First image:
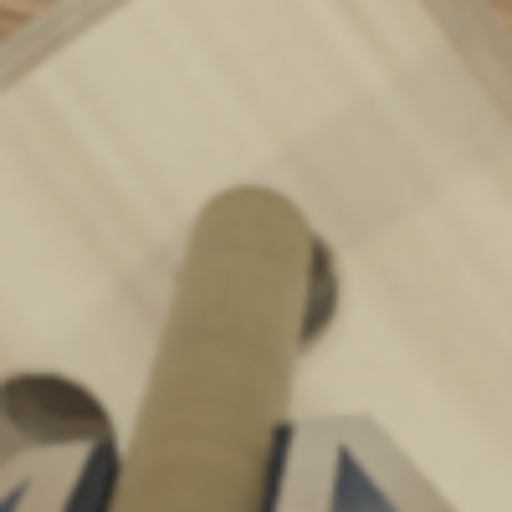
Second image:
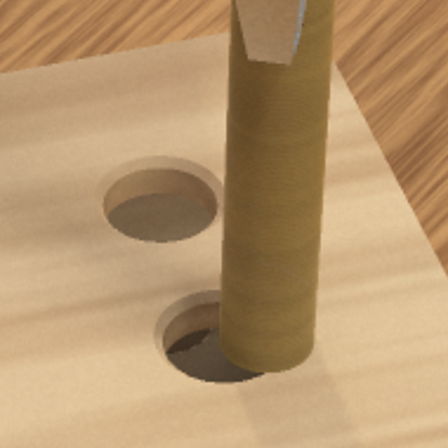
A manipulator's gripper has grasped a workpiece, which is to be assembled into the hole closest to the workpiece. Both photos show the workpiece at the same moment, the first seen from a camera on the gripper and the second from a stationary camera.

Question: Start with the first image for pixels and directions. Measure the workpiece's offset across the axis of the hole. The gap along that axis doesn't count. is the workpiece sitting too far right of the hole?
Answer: no
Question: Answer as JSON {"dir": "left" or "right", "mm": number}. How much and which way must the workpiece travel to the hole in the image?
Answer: {"dir": "right", "mm": 1.7}
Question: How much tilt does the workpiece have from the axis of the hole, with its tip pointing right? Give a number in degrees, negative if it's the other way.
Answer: 0
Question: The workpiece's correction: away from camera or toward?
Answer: Away from the camera.
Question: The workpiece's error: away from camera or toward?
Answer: Toward the camera.
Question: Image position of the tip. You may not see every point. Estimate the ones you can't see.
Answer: (251, 244)
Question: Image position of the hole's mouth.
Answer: (261, 297)
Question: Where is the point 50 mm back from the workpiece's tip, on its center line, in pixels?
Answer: (198, 488)
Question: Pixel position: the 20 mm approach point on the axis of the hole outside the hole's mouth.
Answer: (244, 385)
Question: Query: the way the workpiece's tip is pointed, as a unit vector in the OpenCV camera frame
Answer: [-0.05, -0.28, 0.96]
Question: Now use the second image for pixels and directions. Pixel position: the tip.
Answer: (266, 340)
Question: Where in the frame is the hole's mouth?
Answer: (222, 335)
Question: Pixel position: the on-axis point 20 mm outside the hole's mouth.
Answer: (227, 195)
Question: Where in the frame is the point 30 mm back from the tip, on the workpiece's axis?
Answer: (277, 124)
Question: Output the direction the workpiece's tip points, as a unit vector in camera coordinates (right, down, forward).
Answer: [0.04, 0.69, 0.72]
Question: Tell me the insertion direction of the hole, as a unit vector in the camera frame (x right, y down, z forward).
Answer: [0.04, 0.69, 0.72]
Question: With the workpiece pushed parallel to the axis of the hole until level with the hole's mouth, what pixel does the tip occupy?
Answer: (266, 341)
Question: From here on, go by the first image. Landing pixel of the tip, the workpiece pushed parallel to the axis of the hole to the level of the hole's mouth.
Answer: (251, 243)
